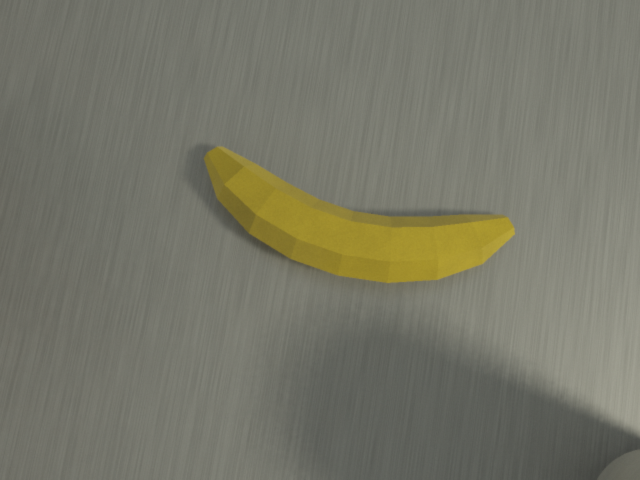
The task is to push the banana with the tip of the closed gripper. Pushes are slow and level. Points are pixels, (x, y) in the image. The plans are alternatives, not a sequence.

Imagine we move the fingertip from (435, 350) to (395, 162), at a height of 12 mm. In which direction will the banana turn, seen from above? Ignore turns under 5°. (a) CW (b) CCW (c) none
b

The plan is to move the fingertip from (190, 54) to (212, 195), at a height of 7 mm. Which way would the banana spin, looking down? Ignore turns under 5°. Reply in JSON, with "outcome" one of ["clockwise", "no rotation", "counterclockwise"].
{"outcome": "counterclockwise"}

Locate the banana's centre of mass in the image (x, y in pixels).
(349, 229)
